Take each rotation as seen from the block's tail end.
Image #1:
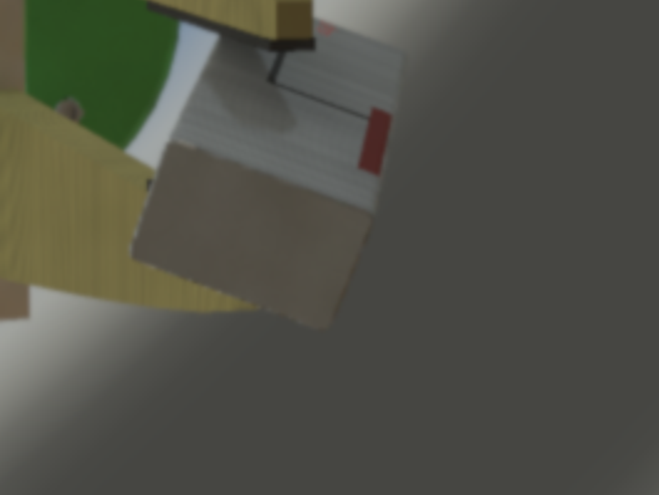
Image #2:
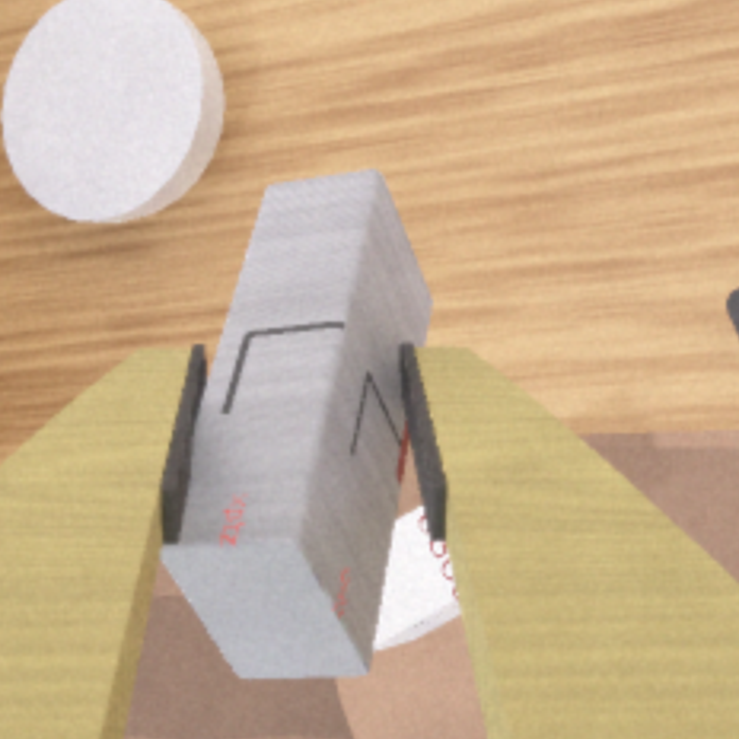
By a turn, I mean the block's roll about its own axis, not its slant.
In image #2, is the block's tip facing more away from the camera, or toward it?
Away

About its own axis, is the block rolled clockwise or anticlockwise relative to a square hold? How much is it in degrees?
Anticlockwise, 19.4°
